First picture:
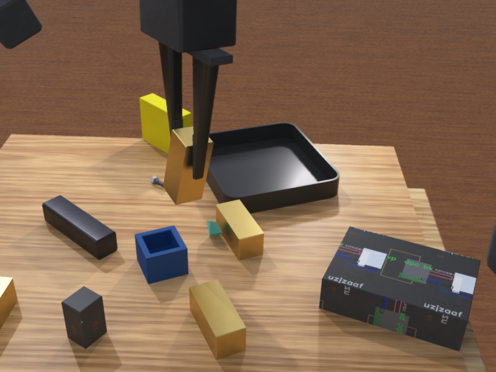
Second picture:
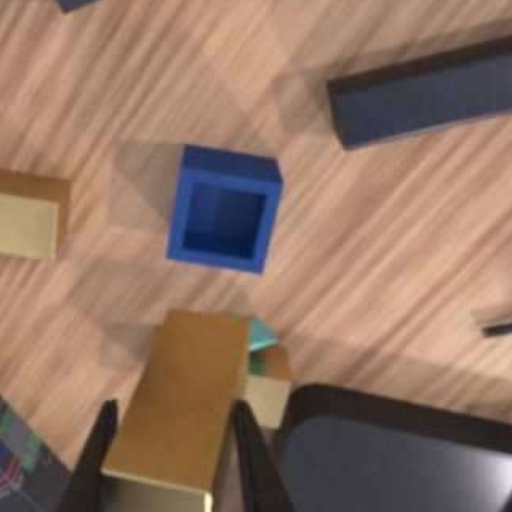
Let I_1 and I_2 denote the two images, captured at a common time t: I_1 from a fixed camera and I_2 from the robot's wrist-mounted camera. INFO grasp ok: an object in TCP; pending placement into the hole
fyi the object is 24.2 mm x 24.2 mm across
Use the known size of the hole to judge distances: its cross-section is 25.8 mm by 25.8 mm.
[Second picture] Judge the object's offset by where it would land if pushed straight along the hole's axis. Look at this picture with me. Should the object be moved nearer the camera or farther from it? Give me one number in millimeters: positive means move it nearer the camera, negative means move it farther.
+21 mm

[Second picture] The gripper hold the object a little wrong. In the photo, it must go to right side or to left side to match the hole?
Right side

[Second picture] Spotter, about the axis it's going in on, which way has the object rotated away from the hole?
Counterclockwise

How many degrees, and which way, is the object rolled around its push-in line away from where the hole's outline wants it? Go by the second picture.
9° counterclockwise.

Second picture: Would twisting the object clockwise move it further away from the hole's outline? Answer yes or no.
No

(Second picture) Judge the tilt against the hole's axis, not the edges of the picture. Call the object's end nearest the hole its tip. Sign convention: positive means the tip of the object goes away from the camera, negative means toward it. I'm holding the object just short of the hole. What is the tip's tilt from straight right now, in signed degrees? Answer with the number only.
-6

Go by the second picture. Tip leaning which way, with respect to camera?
Toward the camera.

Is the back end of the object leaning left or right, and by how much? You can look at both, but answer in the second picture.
Left, 11°

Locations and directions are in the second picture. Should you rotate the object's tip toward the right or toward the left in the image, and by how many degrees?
Toward the left, 11°

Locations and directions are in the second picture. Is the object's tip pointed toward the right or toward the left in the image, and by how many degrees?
Toward the right, 11°
